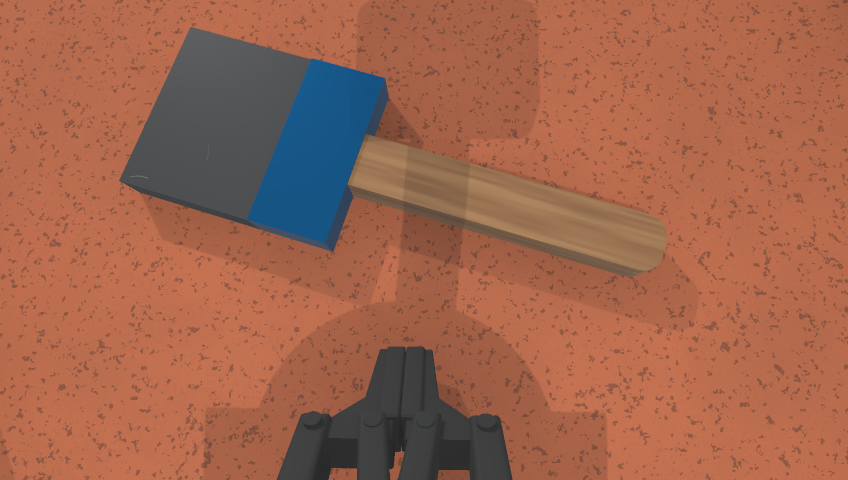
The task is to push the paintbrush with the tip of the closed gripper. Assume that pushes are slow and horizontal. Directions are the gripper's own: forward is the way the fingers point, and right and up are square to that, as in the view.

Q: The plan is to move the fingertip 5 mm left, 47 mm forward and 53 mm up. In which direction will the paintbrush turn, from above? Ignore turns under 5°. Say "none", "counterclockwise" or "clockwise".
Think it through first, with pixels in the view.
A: The push goes from (406, 363) to (396, 146).
In the view, it goes mostly up.
The center of mass is at (342, 160).
The push's line passes right of the center of mass.
Pushing up, right of the center of mass, turns it counterclockwise.
Answer: counterclockwise
